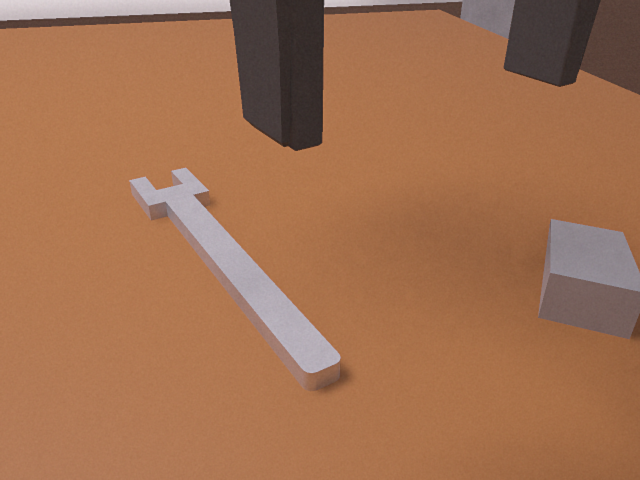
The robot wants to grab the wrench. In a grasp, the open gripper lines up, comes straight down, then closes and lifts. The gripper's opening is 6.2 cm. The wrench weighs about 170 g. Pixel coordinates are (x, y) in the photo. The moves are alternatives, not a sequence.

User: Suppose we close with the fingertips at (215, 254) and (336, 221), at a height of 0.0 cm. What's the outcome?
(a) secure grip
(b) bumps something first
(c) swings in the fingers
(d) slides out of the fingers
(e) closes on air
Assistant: b

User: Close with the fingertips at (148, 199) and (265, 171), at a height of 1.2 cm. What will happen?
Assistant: The fingers miss it, and close on air.

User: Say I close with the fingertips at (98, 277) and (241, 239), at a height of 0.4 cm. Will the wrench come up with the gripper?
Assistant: Yes

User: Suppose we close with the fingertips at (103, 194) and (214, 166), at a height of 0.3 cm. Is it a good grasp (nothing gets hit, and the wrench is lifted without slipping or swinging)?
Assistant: Yes.

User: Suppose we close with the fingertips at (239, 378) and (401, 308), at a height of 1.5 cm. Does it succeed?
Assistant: No.
